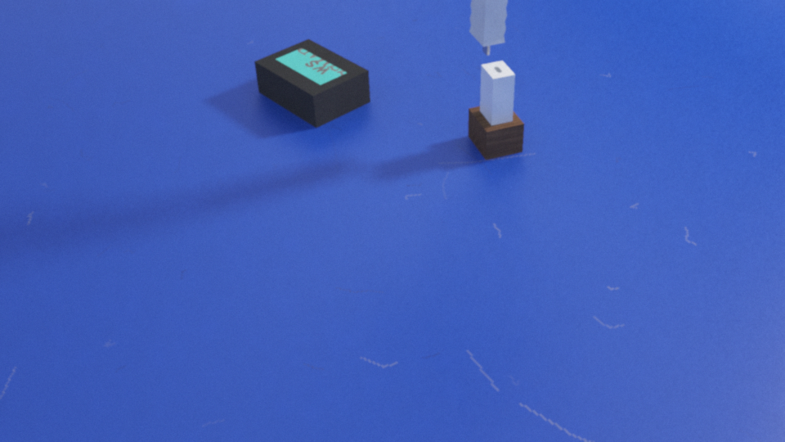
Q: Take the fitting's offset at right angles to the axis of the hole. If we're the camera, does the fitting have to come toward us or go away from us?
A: toward us
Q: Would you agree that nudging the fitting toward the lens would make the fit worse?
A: No
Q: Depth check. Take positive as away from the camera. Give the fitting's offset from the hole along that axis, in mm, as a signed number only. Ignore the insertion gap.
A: +7.3
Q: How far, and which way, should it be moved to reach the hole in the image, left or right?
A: 4.8 mm right
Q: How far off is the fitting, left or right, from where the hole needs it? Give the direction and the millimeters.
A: 4.8 mm left
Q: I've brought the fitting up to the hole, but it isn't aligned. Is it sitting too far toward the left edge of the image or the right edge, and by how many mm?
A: The left edge, 4.8 mm
